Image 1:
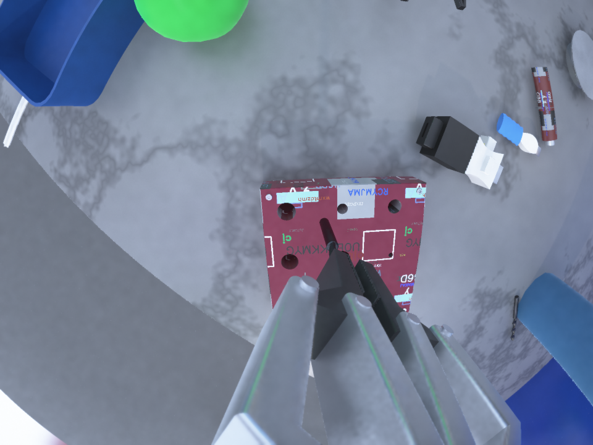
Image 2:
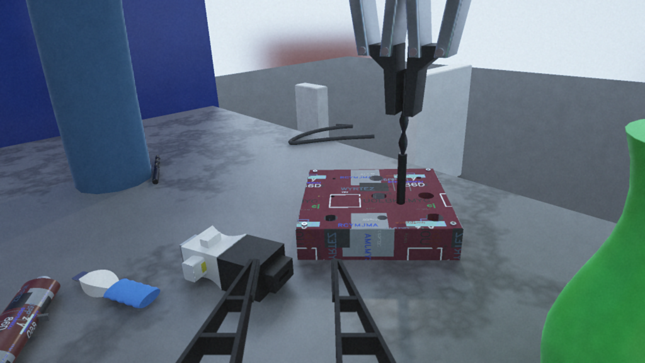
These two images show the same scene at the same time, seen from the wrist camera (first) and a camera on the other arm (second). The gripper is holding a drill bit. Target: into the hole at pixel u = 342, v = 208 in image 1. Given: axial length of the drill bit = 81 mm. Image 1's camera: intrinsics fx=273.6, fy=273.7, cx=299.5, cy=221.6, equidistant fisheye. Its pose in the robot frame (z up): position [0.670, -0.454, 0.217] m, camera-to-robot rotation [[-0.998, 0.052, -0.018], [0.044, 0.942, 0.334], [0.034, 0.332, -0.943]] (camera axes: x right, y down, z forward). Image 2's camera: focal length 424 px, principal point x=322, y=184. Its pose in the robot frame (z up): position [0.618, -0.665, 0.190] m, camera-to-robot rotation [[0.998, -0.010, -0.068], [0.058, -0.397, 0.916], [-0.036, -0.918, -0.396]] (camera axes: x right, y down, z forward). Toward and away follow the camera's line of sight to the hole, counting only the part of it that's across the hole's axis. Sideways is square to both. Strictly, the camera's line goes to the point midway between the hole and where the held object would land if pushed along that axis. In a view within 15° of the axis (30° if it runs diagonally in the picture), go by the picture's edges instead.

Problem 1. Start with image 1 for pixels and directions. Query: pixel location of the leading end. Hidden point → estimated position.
x=324, y=222

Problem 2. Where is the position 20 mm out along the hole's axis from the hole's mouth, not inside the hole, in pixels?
x=348, y=218

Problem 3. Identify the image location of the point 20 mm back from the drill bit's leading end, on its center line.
x=328, y=234

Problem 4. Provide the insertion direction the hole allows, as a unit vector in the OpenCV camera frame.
[-0.03, -0.33, 0.94]

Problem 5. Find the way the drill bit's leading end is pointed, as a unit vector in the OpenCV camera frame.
[-0.03, -0.33, 0.94]

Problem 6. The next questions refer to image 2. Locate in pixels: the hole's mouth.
x=382, y=217

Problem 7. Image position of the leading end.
x=400, y=203

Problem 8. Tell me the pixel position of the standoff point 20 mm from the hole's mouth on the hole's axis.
x=382, y=191

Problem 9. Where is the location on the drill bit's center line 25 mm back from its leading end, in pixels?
x=401, y=169

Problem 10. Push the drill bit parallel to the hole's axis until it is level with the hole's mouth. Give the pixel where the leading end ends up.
x=400, y=214

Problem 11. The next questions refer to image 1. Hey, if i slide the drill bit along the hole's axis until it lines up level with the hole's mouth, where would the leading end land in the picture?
x=322, y=217

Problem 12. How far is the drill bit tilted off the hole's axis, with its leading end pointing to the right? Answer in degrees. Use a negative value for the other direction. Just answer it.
0

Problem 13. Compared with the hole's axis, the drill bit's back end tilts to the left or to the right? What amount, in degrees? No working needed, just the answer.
0°

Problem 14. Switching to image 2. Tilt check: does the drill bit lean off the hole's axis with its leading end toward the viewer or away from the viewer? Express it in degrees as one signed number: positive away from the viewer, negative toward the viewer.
0

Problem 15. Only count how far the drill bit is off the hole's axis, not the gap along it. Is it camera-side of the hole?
No.

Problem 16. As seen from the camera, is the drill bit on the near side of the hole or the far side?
far
